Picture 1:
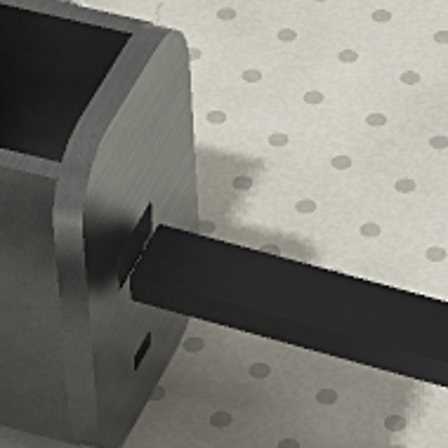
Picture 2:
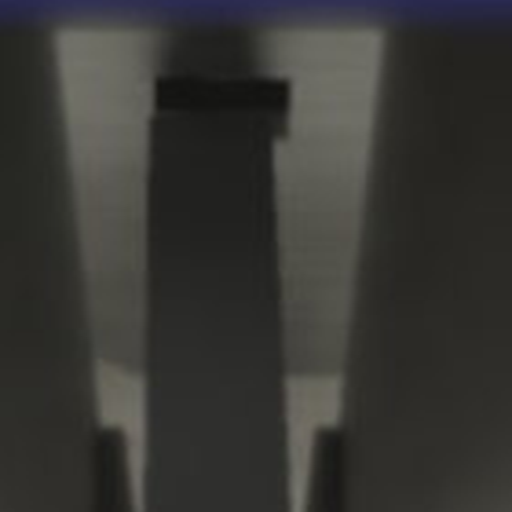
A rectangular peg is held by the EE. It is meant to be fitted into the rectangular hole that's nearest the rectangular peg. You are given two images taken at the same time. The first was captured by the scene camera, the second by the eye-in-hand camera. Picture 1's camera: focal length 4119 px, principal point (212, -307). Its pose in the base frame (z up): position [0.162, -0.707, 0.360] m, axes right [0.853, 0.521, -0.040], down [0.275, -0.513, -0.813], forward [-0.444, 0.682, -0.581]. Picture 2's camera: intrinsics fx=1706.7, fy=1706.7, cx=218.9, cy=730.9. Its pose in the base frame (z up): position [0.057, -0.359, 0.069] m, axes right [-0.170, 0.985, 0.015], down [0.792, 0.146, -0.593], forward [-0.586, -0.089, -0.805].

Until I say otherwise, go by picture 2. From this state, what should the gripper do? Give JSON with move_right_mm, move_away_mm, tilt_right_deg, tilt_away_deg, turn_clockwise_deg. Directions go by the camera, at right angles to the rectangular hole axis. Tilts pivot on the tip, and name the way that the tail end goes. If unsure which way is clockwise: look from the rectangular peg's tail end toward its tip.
{"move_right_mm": 0.9, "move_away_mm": -1.6, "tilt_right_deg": -1, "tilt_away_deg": -3, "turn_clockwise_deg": 1}
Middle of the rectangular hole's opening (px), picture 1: (135, 245)
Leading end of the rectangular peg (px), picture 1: (143, 261)
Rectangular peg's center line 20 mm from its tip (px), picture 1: (286, 300)
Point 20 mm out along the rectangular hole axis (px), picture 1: (276, 280)
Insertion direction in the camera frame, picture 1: [-0.93, -0.18, 0.32]
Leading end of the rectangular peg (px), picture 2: (210, 136)
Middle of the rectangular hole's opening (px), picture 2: (220, 109)
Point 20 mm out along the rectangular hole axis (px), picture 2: (221, 262)
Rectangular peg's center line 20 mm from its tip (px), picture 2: (213, 301)
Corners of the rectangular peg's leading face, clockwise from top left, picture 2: (147, 114), (272, 112), (270, 158), (149, 159)
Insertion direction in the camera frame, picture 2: [0.00, -0.81, 0.59]
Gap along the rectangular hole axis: 1.5 mm
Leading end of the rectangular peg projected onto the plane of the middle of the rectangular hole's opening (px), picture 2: (210, 125)
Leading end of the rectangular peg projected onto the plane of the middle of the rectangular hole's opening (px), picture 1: (133, 258)
